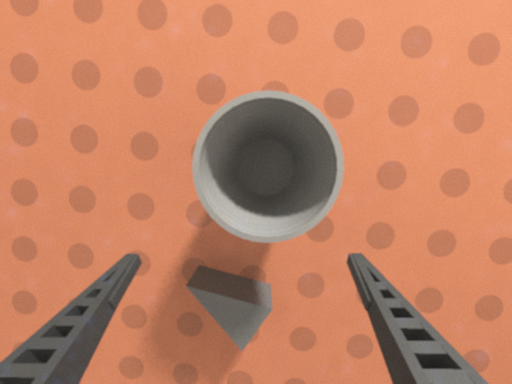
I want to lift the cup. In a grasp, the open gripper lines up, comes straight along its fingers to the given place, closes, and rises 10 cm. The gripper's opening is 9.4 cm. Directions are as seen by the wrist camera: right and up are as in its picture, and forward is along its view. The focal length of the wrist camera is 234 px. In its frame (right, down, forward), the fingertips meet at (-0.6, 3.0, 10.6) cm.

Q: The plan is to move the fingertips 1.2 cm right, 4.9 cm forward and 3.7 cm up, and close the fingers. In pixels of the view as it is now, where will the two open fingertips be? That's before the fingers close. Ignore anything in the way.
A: (195, 182) and (336, 180)

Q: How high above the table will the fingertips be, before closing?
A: 6.1 cm

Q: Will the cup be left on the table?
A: No.
